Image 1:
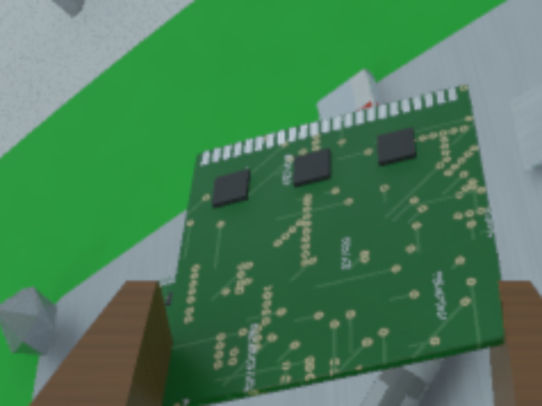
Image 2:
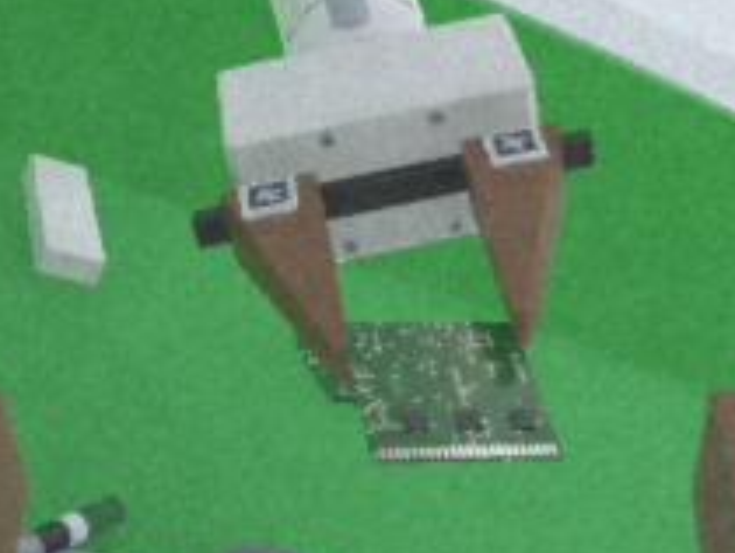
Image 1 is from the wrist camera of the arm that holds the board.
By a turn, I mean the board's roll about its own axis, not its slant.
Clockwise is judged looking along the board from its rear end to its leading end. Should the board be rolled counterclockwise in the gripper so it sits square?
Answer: no

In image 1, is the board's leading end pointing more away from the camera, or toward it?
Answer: away

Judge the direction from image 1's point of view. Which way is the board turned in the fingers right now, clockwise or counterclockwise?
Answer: counterclockwise

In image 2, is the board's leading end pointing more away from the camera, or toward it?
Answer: toward
